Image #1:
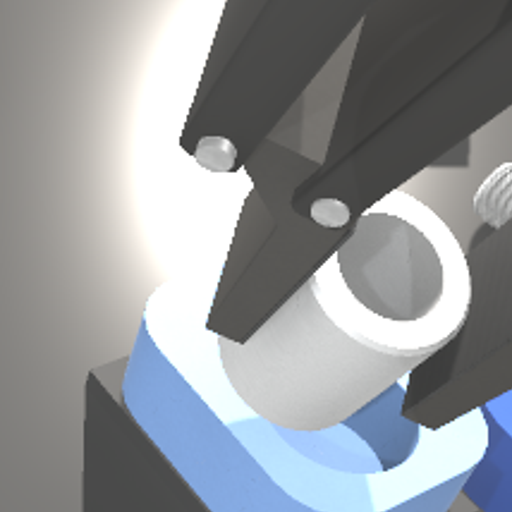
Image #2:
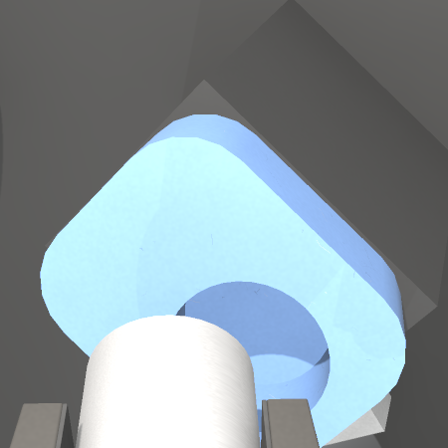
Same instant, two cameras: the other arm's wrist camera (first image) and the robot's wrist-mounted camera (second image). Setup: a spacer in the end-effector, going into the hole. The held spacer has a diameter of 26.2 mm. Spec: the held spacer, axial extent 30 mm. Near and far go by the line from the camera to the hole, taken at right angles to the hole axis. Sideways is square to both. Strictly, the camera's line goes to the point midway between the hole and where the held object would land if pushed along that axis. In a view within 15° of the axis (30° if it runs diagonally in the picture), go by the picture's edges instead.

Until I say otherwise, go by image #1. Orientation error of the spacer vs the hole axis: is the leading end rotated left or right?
Left
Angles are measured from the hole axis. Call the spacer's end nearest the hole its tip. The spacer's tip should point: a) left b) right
b
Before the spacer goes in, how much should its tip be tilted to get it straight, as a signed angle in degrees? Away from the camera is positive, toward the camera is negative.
-14.5°
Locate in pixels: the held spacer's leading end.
(294, 353)
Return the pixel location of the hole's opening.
(341, 409)
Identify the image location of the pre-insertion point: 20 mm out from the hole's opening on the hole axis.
(385, 322)
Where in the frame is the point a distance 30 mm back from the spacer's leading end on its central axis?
(390, 267)
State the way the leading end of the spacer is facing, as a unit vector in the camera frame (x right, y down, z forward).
[-0.31, 0.31, 0.90]
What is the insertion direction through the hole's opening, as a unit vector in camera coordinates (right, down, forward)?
[-0.19, 0.61, 0.77]
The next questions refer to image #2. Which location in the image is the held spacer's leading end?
(170, 378)
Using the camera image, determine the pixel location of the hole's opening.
(246, 358)
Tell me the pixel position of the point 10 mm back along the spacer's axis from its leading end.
(168, 429)
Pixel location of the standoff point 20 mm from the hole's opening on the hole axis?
(226, 426)
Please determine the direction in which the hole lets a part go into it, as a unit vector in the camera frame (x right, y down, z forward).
[0.21, -0.24, 0.95]
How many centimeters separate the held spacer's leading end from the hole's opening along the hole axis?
0.86 cm
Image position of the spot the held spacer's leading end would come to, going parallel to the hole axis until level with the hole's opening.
(181, 352)
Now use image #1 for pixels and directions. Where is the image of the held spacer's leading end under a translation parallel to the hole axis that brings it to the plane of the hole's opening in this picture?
(277, 390)
